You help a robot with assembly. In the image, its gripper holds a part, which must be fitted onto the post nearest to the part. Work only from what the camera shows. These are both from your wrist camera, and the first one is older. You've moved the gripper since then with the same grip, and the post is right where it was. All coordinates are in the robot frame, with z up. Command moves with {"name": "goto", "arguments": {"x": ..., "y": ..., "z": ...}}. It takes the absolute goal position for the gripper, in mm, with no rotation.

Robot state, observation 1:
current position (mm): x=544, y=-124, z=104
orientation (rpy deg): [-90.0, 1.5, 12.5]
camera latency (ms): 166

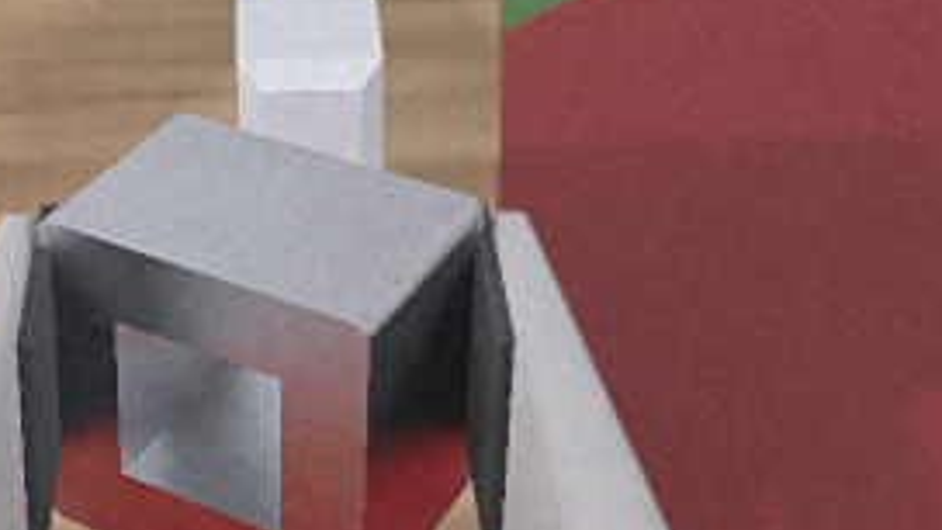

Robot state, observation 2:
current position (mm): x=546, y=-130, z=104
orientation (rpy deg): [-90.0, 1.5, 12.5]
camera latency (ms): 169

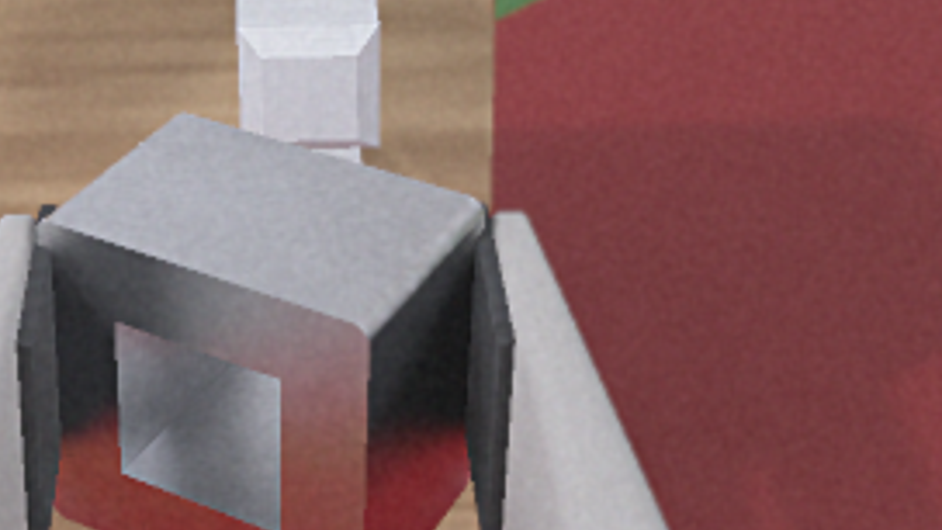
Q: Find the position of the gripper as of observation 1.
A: x=544, y=-124, z=104
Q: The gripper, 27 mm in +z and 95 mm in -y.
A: {"name": "goto", "arguments": {"x": 546, "y": -225, "z": 131}}
